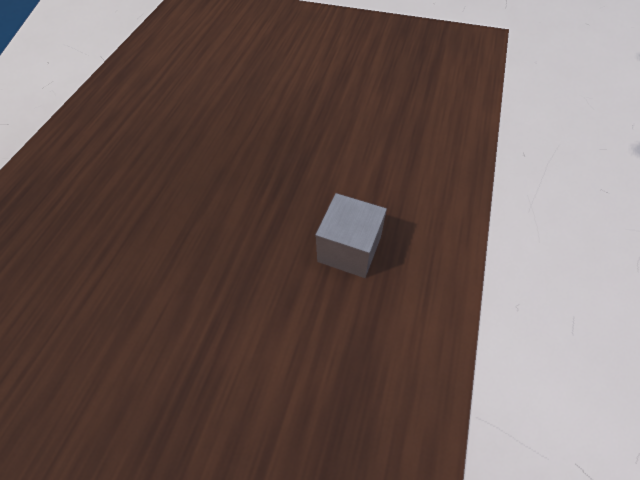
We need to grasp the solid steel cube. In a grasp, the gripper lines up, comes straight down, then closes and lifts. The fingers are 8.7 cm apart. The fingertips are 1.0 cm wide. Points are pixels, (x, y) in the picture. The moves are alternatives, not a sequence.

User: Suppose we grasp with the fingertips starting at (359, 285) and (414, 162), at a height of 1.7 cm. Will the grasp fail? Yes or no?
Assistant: Yes

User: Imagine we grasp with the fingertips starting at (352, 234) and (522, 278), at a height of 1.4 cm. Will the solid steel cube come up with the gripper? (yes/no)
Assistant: no

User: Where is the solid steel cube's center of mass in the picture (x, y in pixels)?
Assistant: (350, 236)
